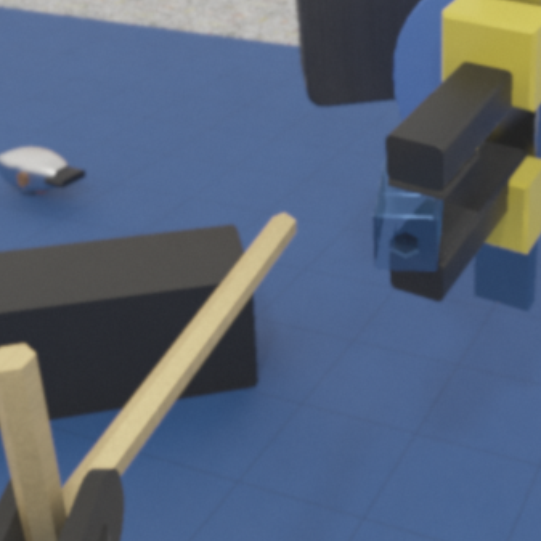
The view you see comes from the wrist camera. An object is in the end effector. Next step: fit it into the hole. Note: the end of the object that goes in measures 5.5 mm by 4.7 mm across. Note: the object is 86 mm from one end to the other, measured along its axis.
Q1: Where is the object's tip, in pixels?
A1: (285, 223)

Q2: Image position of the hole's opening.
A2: (405, 244)

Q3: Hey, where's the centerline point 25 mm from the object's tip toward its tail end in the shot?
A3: (233, 292)

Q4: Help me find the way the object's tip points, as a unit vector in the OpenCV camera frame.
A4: [0.25, -0.41, 0.88]

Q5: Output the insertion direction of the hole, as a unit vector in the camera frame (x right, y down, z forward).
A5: [0.06, -0.50, 0.86]

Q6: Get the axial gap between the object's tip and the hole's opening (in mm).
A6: 4.0 mm

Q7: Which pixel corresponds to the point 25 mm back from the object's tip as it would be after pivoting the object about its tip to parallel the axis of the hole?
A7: (259, 304)

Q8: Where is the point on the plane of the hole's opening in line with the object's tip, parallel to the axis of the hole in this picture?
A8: (289, 212)

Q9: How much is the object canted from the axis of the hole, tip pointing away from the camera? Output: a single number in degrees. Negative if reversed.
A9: 2.3

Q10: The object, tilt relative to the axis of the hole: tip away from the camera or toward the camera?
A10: Away

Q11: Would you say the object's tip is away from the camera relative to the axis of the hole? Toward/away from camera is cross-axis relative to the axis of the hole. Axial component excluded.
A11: No

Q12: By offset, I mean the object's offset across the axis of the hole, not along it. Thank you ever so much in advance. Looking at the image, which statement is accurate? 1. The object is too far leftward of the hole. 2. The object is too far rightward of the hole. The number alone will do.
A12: 1

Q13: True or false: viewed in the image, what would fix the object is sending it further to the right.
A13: True

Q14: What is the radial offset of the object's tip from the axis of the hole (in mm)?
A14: 24.5 mm
